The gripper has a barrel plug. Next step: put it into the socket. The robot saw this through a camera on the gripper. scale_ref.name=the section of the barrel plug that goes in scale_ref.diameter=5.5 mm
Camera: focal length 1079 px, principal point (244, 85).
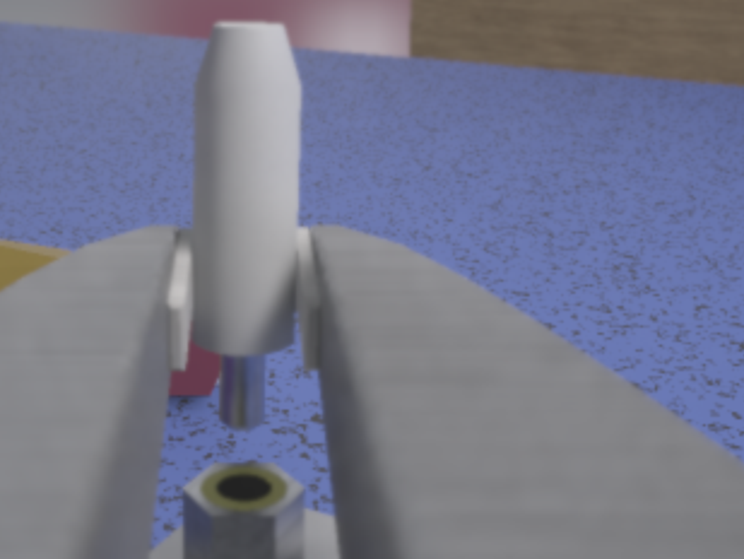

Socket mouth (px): (244, 487)
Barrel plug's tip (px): (241, 424)
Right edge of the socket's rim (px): (272, 487)
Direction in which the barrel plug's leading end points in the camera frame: [-0.02, 0.99, 0.12]
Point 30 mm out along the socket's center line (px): (244, 220)
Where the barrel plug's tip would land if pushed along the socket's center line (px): (241, 433)
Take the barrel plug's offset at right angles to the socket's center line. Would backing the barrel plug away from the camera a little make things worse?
Yes
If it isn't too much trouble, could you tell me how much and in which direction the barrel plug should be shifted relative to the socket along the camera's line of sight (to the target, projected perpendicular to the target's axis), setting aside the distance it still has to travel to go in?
13 mm toward the camera
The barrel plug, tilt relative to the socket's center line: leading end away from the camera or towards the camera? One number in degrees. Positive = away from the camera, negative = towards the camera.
-1
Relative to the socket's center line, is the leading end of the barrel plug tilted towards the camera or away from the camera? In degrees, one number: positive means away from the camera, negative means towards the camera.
-1
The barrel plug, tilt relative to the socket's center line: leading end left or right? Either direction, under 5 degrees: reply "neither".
neither
